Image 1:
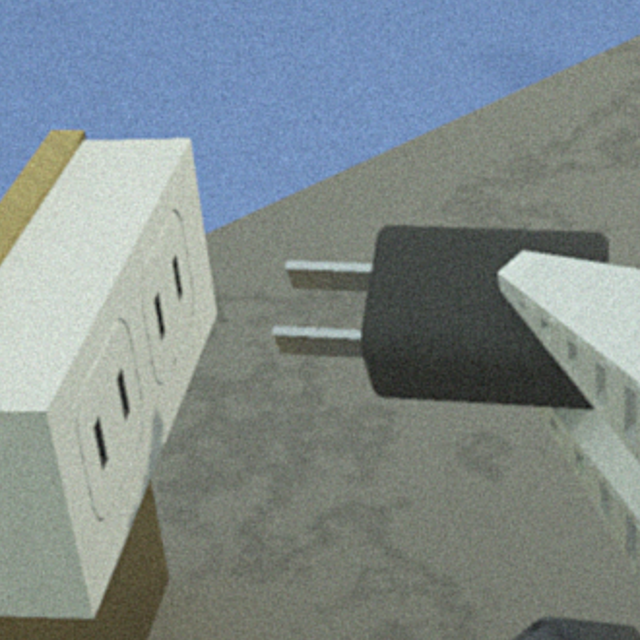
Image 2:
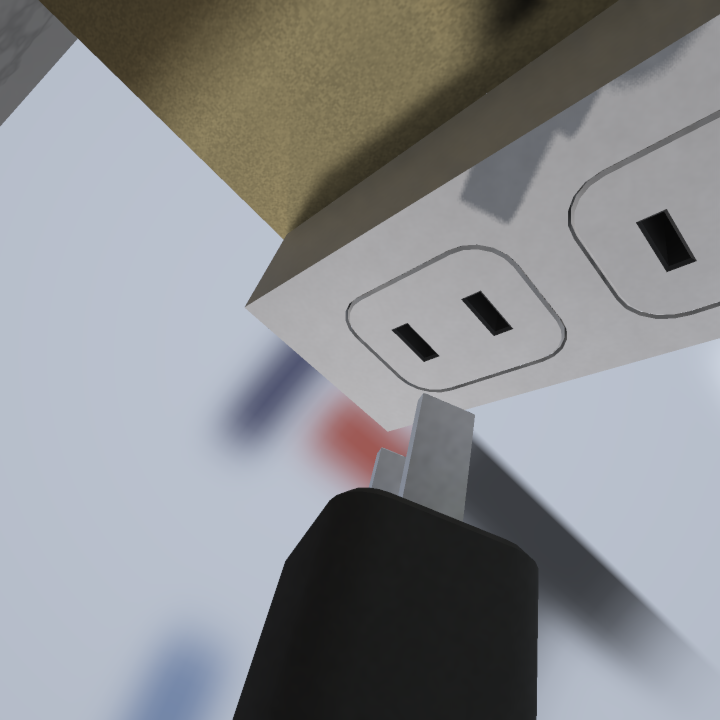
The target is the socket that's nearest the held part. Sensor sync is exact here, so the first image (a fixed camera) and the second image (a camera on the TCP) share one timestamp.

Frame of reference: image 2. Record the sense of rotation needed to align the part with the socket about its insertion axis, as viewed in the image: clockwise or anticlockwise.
clockwise
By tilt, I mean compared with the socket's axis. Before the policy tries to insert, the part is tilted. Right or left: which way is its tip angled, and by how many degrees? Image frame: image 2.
Left, 2 degrees
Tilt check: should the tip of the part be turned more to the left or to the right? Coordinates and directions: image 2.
right
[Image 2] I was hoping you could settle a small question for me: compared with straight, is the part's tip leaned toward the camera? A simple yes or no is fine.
No
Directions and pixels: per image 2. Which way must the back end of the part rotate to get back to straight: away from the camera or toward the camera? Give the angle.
Away from the camera, 3°
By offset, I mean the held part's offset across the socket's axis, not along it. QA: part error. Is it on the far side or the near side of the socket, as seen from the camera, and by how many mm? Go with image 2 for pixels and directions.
Near side, 2 mm
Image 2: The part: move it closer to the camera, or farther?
Farther
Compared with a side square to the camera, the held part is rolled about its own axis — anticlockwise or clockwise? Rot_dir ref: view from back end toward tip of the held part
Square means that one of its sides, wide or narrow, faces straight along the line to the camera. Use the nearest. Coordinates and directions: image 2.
Clockwise
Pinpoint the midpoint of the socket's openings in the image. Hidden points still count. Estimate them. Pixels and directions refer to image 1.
[168, 296]
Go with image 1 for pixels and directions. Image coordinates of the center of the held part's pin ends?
[281, 306]
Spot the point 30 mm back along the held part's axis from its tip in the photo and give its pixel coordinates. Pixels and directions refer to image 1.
[462, 315]
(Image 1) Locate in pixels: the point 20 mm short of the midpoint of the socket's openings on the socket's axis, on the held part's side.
[286, 296]
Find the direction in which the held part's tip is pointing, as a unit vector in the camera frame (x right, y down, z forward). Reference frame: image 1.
[-0.98, -0.05, 0.21]
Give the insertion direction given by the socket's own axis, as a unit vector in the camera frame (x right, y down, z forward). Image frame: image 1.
[-0.99, 0.00, 0.16]
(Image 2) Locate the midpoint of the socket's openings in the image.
[449, 329]
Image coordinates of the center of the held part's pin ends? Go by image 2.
[423, 432]
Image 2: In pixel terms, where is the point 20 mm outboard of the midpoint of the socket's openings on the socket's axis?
[422, 445]
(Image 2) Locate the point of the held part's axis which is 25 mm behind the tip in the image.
[380, 654]
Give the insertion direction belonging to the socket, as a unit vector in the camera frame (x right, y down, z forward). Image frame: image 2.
[0.27, -0.73, 0.62]
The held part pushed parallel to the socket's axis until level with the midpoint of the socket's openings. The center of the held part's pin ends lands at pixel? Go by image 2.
[449, 320]
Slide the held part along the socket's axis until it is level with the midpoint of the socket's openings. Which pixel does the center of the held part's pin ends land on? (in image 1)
[168, 307]
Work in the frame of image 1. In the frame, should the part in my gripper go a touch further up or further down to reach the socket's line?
up
